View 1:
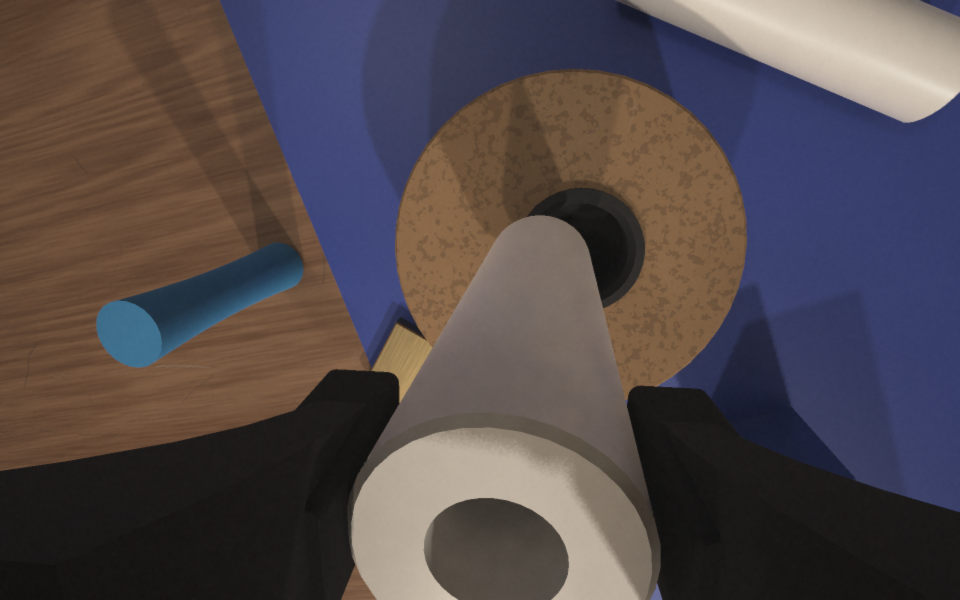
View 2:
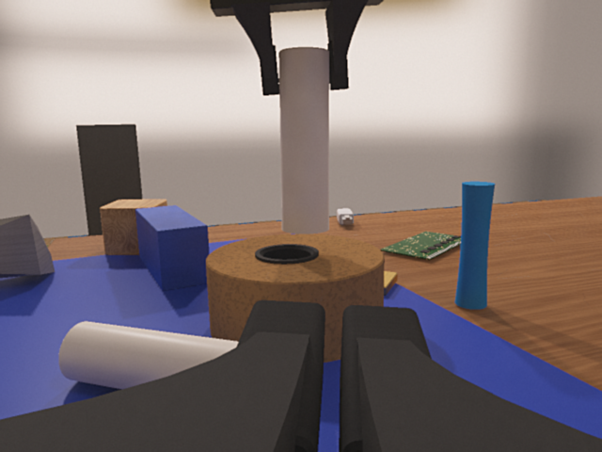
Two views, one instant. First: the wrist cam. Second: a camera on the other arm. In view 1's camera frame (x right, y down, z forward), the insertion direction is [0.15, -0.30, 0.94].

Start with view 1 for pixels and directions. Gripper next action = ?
Move the held tube 11.5 mm to the right and 1.1 mm toward the top of the picture. Then slide it straight in.
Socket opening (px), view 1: (578, 253)
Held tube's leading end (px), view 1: (539, 265)
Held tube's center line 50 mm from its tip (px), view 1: (528, 333)
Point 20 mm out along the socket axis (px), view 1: (582, 269)
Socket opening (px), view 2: (286, 251)
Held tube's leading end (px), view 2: (305, 229)
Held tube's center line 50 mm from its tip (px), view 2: (304, 144)
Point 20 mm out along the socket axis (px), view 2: (286, 219)
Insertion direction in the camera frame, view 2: [0.02, 0.98, 0.21]
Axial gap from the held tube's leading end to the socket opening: 13.4 mm
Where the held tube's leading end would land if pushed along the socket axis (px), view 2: (305, 250)
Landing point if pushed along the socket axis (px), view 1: (540, 255)

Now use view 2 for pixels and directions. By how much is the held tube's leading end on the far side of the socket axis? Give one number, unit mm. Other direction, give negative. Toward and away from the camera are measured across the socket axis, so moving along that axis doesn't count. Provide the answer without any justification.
1.8

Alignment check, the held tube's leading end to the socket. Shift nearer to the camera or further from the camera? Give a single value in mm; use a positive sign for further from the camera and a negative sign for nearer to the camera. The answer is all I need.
-1.8
